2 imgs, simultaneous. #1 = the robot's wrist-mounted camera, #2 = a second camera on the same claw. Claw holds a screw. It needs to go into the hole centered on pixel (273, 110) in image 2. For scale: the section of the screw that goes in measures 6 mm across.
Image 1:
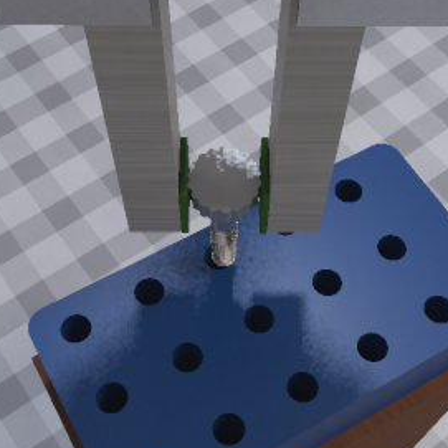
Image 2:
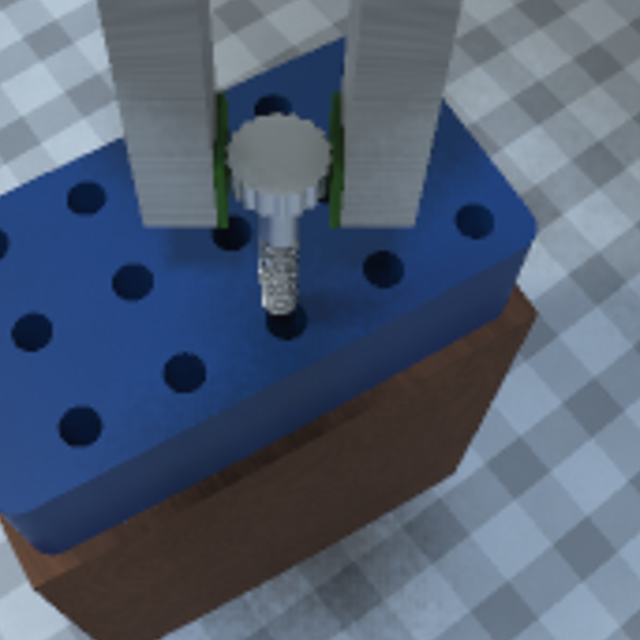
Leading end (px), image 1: (223, 255)
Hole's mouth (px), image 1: (228, 429)
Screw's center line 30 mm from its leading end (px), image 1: (224, 198)
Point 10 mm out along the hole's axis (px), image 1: (229, 416)
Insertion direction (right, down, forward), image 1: [-0.01, 0.46, 0.89]
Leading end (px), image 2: (279, 299)
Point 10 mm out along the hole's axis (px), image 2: (273, 77)
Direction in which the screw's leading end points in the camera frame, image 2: [0.00, 0.54, 0.84]
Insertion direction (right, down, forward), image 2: [-0.01, 0.46, 0.89]
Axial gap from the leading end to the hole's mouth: 4 mm
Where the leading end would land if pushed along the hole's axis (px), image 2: (279, 309)
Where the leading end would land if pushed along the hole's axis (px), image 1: (223, 263)

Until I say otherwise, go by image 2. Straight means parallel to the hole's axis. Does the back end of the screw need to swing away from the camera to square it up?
No

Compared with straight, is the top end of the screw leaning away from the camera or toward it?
Away

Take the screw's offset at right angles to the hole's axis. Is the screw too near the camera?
Yes

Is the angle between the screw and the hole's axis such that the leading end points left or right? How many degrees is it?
0 degrees

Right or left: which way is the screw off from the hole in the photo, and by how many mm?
Right, 1 mm

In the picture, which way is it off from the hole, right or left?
right

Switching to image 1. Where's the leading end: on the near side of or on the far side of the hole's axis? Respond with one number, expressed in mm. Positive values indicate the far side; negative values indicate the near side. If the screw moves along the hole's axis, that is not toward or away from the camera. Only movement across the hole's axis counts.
41

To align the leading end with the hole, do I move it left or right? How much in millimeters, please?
Right, 2 mm

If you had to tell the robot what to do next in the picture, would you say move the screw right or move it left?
I'd say move it right.
